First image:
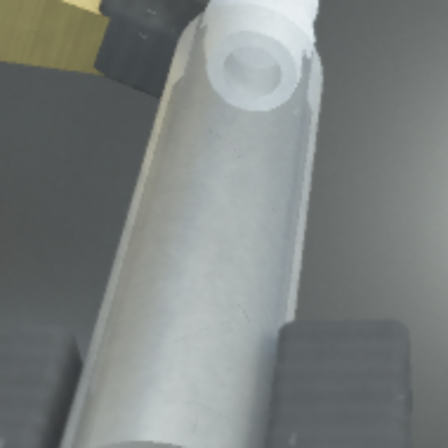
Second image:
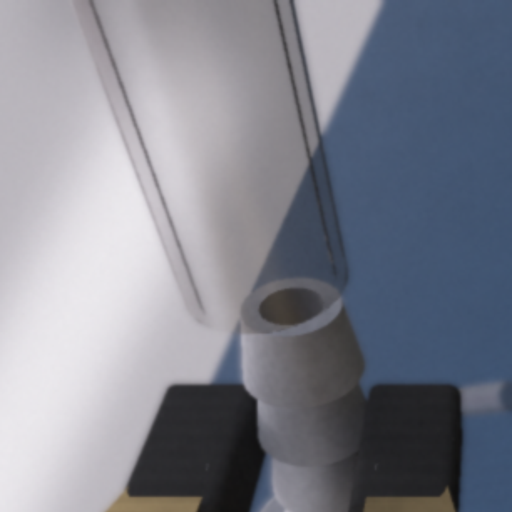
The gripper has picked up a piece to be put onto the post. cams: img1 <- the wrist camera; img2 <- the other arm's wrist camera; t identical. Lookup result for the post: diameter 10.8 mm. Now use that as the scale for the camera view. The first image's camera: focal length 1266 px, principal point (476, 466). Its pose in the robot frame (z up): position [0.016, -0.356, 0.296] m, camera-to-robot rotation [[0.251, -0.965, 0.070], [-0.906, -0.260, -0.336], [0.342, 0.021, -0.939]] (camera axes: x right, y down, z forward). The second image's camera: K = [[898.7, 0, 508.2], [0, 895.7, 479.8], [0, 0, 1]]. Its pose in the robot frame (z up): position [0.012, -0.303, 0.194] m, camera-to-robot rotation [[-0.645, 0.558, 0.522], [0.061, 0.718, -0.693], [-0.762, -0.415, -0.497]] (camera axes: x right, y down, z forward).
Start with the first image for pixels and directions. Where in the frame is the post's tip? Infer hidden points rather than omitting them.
(252, 72)
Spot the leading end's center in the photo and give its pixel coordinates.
(249, 71)
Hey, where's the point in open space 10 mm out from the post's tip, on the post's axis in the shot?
(242, 133)
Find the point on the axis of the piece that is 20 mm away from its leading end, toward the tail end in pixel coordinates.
(224, 195)
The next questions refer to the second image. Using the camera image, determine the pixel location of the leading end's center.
(267, 285)
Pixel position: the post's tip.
(291, 305)
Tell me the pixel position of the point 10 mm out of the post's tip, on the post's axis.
(269, 195)
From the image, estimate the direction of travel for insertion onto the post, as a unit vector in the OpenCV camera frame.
[0.00, 0.69, 0.72]
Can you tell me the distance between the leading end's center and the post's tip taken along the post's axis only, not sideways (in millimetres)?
2.4
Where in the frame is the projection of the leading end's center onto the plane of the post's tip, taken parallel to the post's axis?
(273, 310)
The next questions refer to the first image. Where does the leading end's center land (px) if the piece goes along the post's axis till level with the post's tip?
(251, 57)
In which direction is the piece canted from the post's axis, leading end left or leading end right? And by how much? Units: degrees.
1° right
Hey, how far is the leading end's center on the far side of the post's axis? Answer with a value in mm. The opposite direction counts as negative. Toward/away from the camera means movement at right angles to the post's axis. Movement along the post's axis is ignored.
-1.5
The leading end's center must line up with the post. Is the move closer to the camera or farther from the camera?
farther
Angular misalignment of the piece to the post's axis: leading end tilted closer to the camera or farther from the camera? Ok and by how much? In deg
3° farther
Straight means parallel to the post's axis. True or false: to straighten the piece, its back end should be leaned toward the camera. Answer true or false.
false
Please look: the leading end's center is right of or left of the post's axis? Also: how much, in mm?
0.3 mm left
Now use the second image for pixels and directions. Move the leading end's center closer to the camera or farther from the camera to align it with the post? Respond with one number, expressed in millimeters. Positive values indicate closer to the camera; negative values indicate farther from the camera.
-0.2
